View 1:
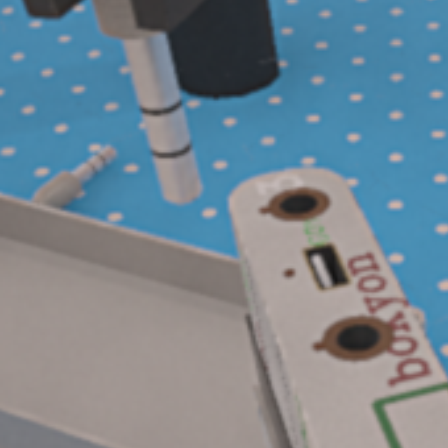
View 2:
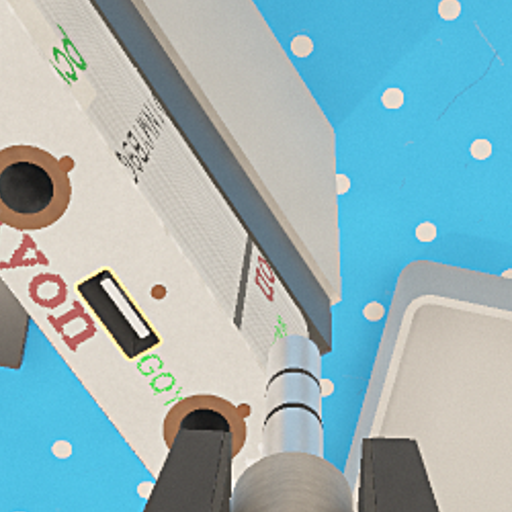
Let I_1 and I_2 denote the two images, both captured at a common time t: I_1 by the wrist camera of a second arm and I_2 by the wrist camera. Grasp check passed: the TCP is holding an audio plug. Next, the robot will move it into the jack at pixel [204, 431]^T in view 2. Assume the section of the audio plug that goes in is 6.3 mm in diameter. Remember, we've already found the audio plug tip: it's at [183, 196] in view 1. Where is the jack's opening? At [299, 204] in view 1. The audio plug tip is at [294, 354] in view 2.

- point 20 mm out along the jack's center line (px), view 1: [283, 104]
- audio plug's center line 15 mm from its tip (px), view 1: [163, 114]
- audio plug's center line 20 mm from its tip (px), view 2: [292, 446]
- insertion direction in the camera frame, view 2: [-0.02, -0.30, 0.95]
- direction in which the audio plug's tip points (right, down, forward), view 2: [-0.04, -0.30, 0.95]
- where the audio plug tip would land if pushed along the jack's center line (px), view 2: [296, 313]
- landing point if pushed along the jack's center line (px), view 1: [196, 252]

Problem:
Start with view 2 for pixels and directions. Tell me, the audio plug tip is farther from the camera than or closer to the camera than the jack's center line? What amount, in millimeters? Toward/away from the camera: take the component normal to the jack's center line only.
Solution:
19 mm closer

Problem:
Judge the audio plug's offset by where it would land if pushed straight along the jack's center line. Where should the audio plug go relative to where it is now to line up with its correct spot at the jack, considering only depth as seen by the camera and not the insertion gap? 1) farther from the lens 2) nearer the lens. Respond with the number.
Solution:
1

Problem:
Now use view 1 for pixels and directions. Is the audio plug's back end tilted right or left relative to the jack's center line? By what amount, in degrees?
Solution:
1° left

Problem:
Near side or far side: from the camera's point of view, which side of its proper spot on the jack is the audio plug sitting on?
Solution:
Near side
